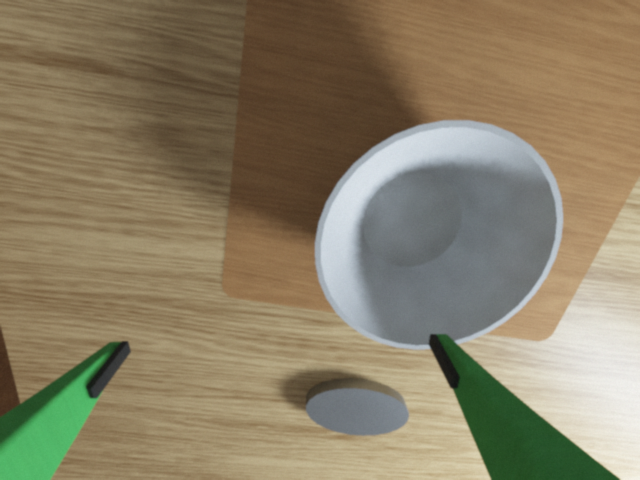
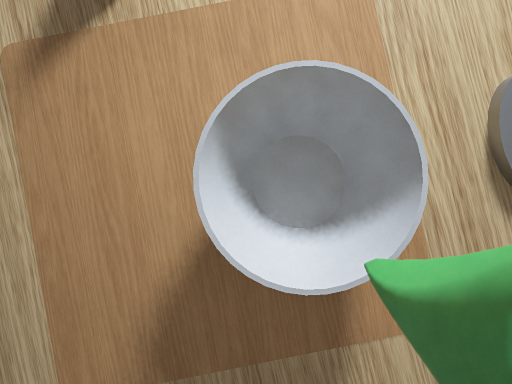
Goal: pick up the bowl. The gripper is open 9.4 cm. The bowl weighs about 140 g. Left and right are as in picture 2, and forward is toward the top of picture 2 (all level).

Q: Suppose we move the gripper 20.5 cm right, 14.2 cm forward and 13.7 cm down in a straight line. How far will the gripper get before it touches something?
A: All the way
